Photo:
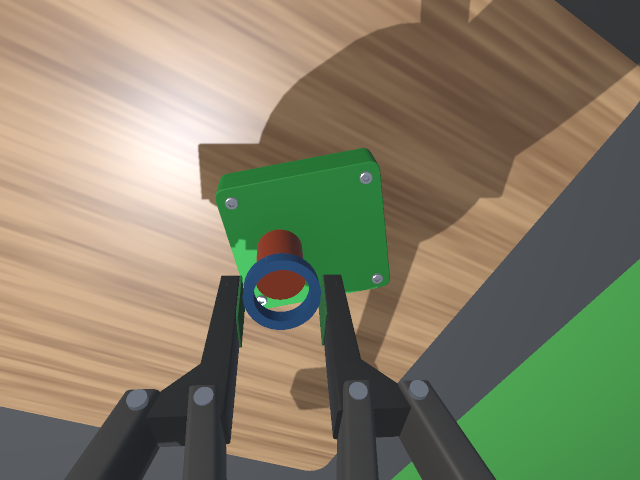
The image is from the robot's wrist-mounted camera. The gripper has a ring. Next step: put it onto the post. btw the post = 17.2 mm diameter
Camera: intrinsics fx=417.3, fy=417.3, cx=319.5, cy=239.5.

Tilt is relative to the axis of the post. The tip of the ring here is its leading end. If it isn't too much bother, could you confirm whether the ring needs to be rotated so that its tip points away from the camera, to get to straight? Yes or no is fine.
No
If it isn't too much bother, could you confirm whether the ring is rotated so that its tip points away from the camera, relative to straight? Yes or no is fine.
Yes
